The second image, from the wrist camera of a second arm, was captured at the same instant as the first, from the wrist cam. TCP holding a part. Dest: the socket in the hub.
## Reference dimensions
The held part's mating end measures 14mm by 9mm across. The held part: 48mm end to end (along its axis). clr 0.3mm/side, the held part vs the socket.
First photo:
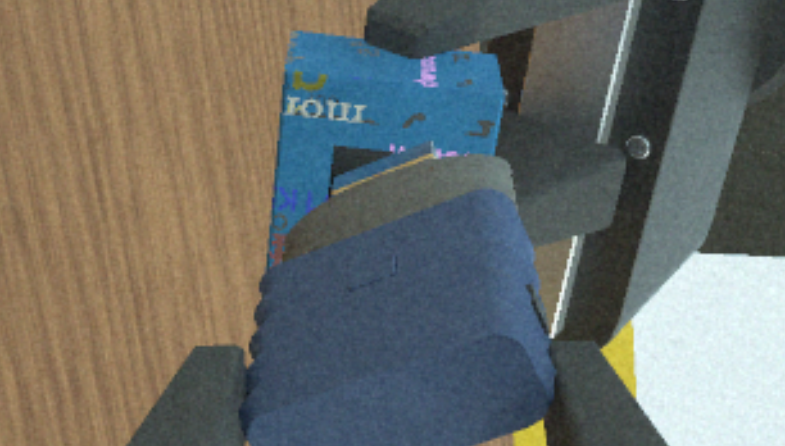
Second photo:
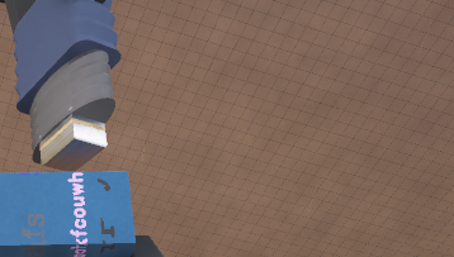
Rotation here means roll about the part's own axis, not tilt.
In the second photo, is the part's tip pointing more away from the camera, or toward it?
Toward
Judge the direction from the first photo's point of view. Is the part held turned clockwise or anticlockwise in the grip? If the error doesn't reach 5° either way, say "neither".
Anticlockwise
